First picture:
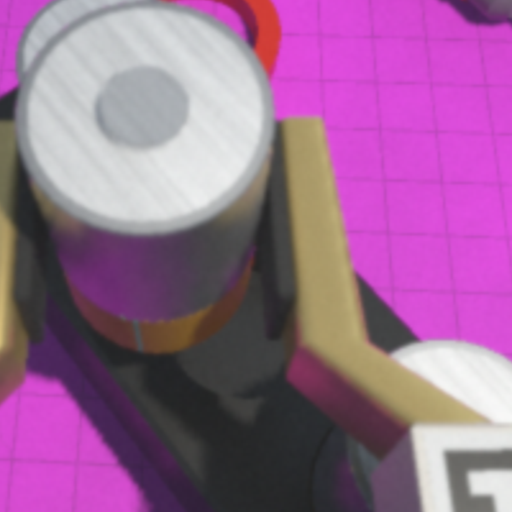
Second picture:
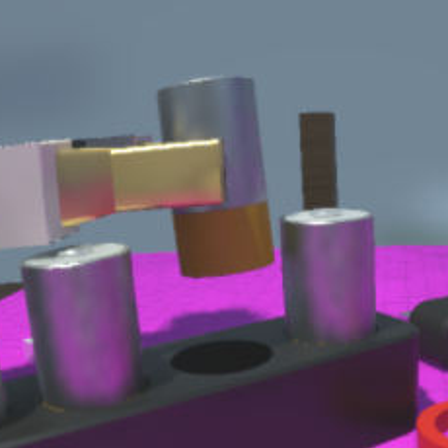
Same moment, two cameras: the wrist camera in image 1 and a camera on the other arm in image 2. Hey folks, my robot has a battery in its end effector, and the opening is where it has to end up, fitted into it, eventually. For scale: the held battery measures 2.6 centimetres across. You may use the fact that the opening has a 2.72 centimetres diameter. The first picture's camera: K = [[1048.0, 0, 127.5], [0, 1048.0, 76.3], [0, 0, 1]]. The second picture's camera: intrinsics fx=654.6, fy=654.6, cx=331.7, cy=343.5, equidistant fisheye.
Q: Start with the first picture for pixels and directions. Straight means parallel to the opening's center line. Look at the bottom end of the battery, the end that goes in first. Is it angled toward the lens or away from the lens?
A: away

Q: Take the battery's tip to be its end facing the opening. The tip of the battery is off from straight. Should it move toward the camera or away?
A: toward

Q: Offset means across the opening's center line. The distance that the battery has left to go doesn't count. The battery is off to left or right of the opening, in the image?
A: Left
